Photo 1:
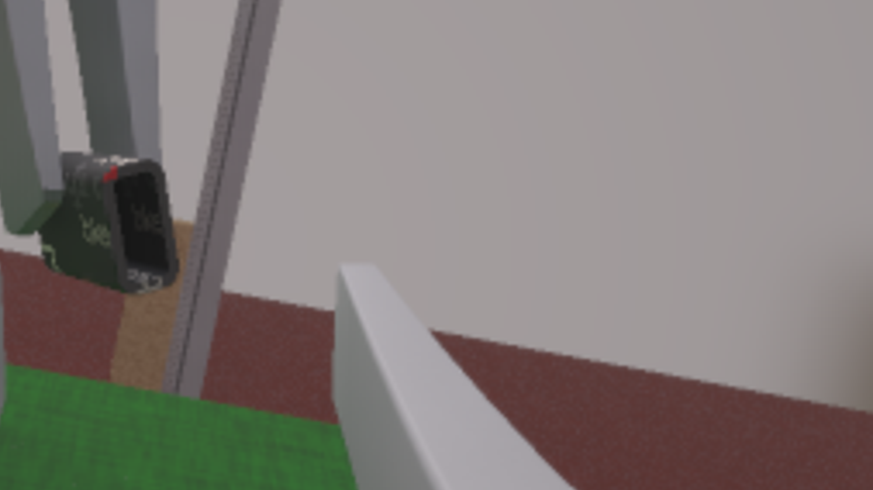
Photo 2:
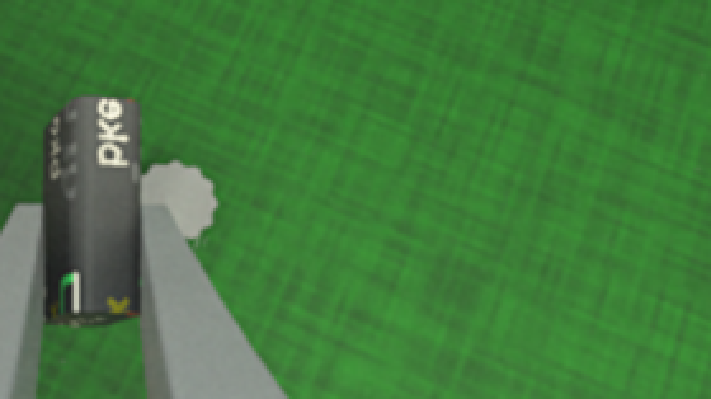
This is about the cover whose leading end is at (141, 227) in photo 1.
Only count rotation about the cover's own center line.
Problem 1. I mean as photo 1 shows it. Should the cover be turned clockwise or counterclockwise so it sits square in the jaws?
Clockwise
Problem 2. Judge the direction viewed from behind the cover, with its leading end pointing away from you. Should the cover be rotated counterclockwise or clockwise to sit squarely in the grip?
Counterclockwise
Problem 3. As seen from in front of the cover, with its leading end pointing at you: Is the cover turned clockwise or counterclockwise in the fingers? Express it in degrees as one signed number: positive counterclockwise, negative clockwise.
17
